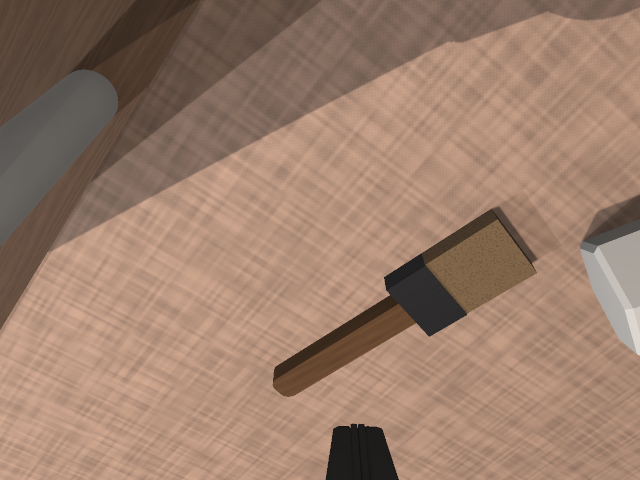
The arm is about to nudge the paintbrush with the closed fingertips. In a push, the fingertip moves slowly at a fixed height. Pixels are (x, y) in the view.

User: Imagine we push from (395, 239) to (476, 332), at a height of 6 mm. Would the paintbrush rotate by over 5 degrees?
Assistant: Yes
